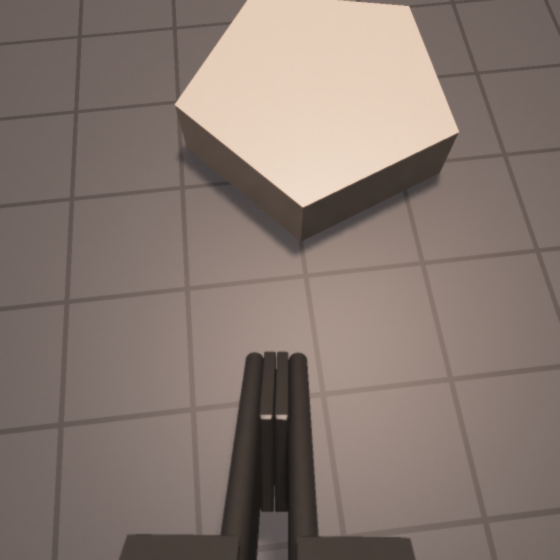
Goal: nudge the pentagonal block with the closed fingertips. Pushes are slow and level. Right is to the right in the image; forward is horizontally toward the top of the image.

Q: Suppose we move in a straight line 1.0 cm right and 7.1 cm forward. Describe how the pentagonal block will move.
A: It slides along with almost no turn.

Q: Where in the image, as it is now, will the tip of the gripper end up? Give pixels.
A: (312, 131)

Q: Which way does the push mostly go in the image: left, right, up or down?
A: up
